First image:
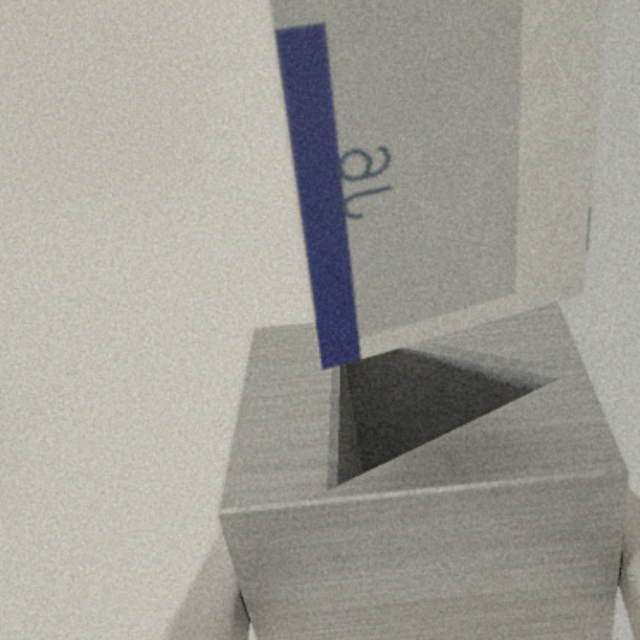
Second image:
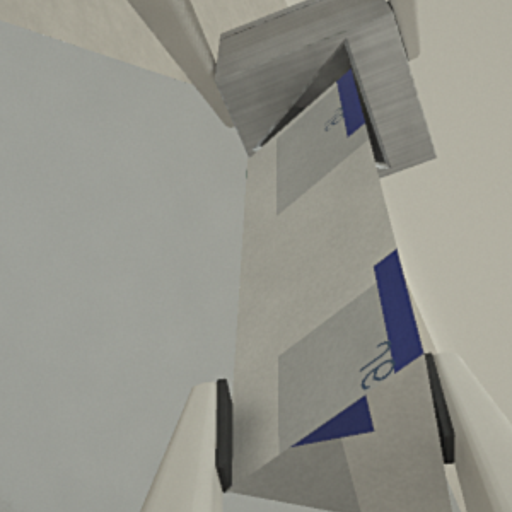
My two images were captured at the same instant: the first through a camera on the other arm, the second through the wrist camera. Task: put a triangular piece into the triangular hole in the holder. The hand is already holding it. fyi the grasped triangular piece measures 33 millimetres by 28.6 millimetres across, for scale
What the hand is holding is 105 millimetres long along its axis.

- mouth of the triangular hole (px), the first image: (412, 387)
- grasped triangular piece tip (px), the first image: (423, 295)
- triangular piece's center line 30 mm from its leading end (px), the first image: (409, 23)
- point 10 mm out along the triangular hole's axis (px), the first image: (405, 321)
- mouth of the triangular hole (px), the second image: (330, 121)
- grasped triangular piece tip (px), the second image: (324, 143)
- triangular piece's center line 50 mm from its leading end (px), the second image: (339, 249)
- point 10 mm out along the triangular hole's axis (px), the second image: (333, 135)
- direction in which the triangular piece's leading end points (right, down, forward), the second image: [-0.04, -0.54, 0.84]
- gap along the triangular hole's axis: 13.6 mm
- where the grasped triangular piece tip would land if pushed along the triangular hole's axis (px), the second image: (320, 122)
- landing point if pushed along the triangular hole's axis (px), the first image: (431, 387)

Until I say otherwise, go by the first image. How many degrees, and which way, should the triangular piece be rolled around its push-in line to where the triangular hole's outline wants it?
8° counterclockwise.

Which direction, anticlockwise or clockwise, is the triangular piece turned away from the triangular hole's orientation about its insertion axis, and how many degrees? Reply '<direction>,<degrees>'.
clockwise,8

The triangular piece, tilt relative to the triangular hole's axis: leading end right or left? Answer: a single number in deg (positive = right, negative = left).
-2

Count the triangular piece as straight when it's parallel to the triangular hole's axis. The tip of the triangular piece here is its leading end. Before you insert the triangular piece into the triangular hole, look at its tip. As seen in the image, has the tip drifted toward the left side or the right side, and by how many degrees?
The left side, 2 degrees

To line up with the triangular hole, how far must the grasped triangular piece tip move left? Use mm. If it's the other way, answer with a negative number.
+2.5

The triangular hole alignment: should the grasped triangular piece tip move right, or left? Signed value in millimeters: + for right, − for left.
-2.5

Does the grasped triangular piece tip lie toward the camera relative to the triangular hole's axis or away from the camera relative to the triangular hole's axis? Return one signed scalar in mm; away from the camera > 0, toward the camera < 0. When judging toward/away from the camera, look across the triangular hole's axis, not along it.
-0.4

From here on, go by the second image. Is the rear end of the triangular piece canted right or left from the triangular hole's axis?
left
